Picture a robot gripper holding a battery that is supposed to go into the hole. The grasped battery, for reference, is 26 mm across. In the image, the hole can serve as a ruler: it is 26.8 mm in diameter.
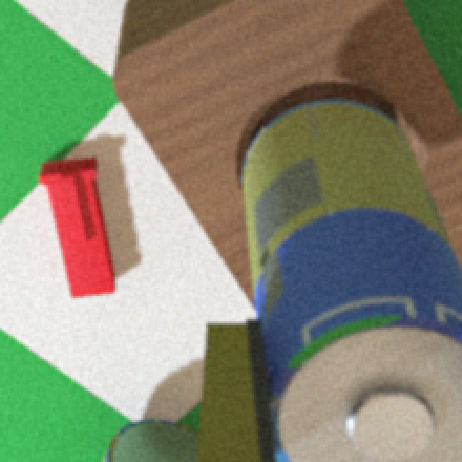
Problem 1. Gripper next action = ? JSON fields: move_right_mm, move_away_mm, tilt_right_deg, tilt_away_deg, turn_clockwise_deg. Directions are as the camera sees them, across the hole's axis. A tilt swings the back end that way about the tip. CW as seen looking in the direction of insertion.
{"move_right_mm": 0.8, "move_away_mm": 4.1, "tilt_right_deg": 0, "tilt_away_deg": 1, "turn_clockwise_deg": 0}
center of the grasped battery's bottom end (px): (329, 176)
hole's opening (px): (331, 161)
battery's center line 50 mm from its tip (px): (390, 419)
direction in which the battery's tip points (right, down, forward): [0.00, -0.35, 0.94]
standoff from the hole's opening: 10.9 mm
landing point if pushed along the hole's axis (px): (320, 140)
